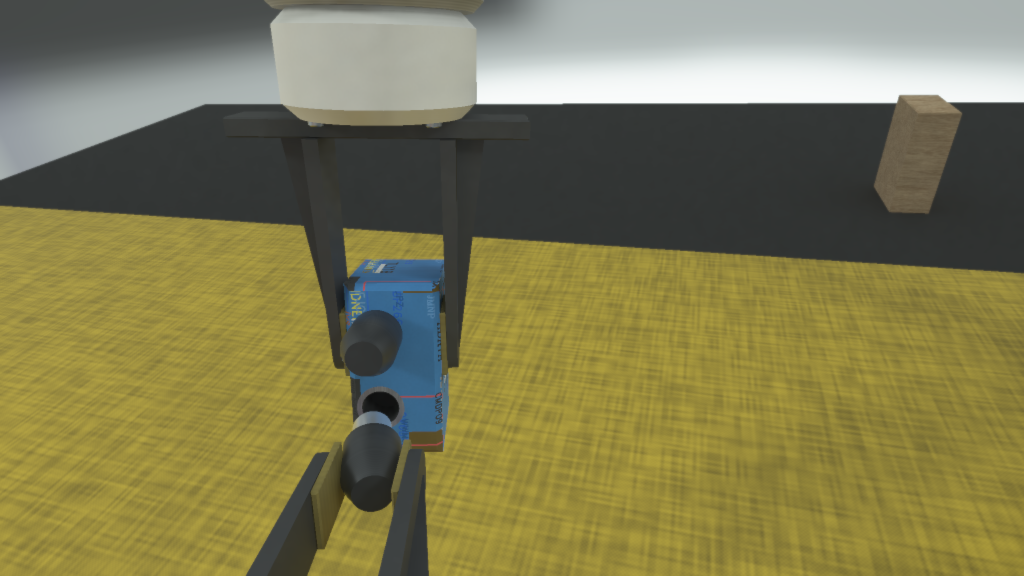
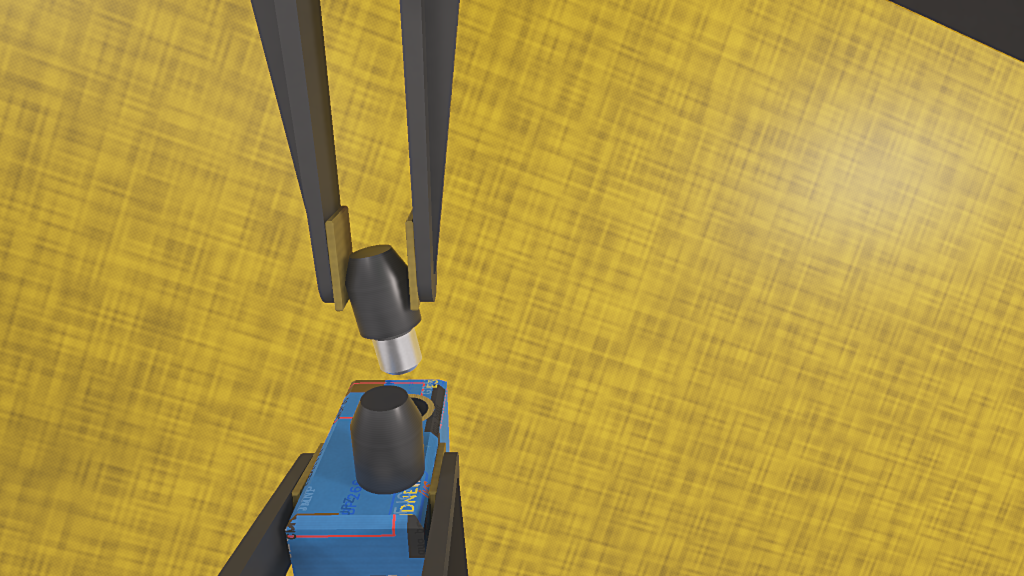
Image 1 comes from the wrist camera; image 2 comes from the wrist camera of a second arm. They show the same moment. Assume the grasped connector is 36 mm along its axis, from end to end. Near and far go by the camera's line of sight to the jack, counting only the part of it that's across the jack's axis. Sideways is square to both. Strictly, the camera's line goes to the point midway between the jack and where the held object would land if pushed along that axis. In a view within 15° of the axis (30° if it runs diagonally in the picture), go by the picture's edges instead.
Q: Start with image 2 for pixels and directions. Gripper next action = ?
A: Swing the grasped connector's rear end 10° right and 4° toward the camera, pivoting on its tip. Shift the grasped connector 0.002 m away from the camera. Then guide it straight in.
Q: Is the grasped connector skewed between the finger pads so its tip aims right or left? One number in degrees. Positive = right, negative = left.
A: +11
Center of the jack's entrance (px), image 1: (380, 408)
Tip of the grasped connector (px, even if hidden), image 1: (372, 425)
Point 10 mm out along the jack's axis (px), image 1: (375, 421)
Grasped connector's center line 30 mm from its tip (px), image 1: (372, 479)
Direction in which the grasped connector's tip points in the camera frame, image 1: [-0.23, -0.29, 0.93]
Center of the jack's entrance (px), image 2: (406, 409)
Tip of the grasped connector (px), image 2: (402, 367)
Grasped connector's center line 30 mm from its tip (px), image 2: (376, 273)
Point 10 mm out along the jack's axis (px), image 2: (404, 381)
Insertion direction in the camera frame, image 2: [-0.01, 0.93, 0.38]
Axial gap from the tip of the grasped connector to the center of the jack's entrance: 0.016 m
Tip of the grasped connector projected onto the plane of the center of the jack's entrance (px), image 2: (406, 412)
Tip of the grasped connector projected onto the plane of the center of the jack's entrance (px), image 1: (380, 403)
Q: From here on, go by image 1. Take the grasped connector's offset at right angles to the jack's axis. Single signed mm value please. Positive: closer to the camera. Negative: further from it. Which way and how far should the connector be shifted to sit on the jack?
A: -2
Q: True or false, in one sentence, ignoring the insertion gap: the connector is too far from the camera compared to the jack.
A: False, it is not too far from the camera.
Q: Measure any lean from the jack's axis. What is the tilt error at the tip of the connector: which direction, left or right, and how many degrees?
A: Left, 11°
